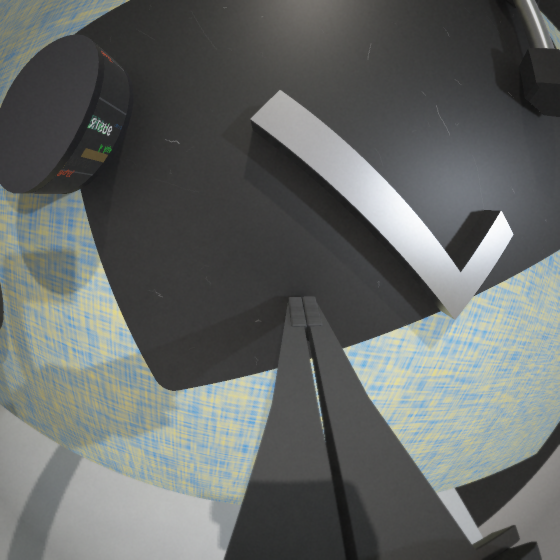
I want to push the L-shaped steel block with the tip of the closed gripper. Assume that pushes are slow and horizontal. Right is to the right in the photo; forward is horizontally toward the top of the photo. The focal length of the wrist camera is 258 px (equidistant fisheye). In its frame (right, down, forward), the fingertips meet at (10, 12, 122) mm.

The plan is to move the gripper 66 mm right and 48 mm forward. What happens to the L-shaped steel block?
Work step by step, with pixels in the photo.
The push goes from (301, 304) to (430, 210).
In the photo, it goes mostly right.
The center of mass is at (413, 223).
The push's line passes through the center of mass.
Pushing right, through the center of mass, slides it with almost no turn.
Answer: It slides along with almost no turn.
